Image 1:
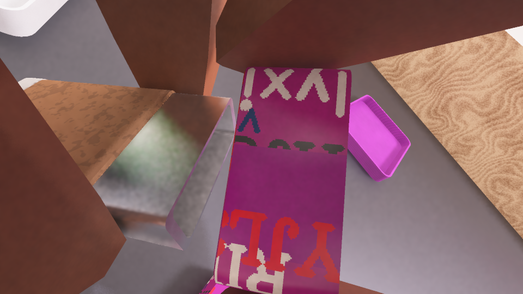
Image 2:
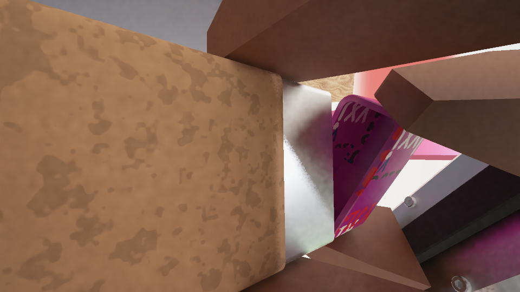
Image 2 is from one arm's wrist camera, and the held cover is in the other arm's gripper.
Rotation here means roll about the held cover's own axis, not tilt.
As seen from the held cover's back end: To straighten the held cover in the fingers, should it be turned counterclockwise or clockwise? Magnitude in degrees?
Counterclockwise, 10°

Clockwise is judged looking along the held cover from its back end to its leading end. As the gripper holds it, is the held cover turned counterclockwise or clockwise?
Clockwise

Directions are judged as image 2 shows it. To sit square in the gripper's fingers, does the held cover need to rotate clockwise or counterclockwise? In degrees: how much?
Clockwise, 10°
